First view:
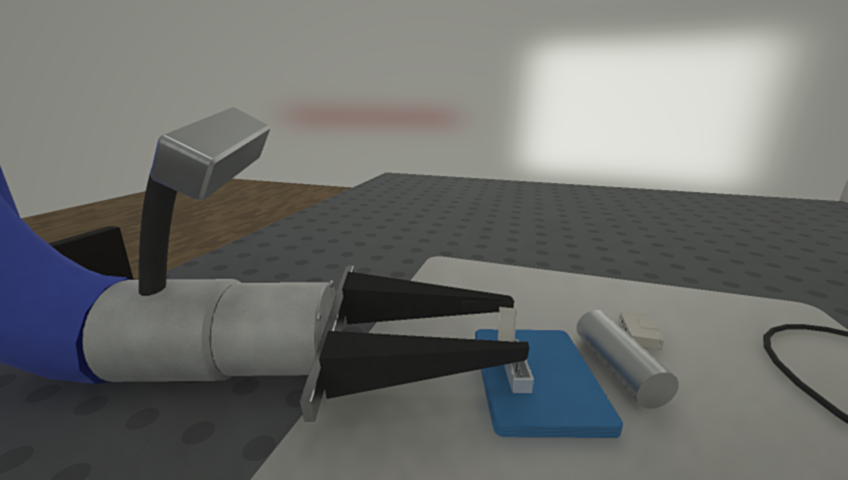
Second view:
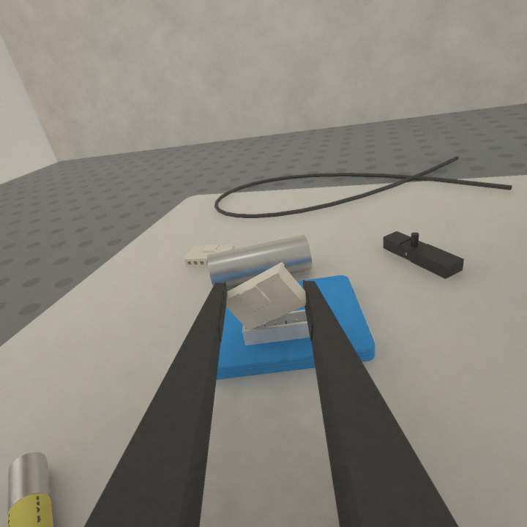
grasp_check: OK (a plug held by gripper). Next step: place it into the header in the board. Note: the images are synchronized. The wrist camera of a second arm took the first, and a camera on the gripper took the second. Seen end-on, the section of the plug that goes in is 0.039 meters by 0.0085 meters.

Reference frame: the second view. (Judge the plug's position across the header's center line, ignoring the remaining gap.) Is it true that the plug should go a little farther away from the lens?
Yes

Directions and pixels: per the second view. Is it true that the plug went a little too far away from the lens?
No

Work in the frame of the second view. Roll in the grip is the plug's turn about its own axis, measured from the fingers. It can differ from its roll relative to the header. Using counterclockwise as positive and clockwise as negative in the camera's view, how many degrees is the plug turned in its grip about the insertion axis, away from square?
-20.4°

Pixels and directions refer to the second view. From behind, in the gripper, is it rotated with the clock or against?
with

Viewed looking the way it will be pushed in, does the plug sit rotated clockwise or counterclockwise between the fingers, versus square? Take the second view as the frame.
clockwise

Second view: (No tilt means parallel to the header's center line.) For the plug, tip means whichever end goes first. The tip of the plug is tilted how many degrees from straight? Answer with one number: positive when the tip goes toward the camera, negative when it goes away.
+8.6°

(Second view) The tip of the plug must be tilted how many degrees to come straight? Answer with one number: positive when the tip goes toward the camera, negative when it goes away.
-8.6°

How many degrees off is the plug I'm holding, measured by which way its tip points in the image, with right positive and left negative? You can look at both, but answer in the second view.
29.3°

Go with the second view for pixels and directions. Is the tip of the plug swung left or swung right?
It's swung right.

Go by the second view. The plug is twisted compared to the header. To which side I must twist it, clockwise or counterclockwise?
Counterclockwise
